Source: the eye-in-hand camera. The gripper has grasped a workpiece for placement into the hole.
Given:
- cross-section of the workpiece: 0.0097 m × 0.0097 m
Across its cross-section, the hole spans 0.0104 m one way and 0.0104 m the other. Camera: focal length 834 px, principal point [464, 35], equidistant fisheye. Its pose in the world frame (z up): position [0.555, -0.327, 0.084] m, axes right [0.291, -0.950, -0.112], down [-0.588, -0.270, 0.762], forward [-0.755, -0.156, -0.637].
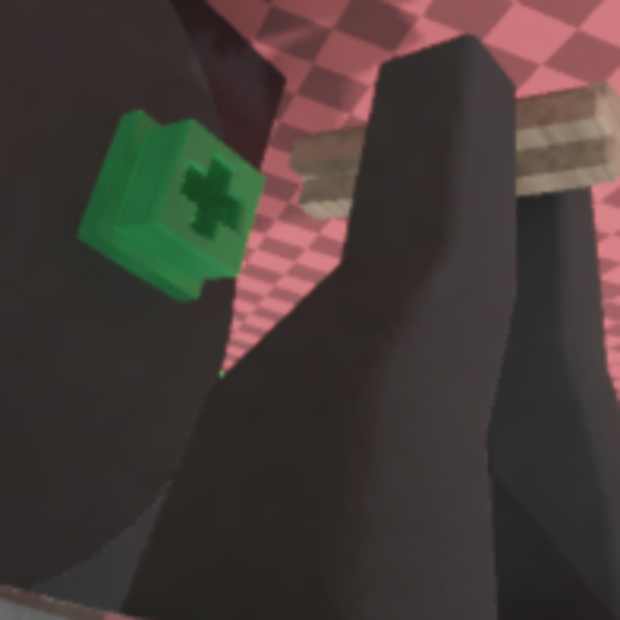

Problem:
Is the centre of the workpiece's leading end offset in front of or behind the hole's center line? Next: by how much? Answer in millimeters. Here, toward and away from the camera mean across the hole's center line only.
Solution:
behind, 0.5 mm
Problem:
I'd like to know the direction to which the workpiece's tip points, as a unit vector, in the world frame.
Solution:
[-0.67, 0.74, 0.00]
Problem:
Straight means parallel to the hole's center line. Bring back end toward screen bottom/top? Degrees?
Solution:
Toward screen top, 2°
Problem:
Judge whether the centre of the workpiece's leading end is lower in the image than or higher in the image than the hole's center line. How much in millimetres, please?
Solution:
higher, 0.7 mm
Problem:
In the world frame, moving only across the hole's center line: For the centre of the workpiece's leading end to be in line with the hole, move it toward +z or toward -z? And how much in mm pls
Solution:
+z, 0.8 mm
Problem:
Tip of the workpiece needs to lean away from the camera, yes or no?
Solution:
Yes
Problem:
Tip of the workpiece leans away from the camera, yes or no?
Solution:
No
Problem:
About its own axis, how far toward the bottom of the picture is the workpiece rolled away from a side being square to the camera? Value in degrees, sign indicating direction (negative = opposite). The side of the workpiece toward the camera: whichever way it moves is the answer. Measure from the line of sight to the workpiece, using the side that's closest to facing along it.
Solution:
-35
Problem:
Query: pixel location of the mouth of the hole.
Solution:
[215, 198]
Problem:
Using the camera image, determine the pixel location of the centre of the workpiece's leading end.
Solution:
[310, 175]
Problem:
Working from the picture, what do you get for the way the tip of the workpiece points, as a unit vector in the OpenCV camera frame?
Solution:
[-0.90, 0.19, 0.40]
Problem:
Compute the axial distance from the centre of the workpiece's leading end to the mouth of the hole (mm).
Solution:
15.5 mm
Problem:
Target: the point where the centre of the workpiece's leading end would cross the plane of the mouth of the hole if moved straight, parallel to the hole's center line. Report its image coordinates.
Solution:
[216, 192]
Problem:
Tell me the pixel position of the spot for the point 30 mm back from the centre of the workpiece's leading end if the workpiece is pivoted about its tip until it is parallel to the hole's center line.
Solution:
[549, 128]
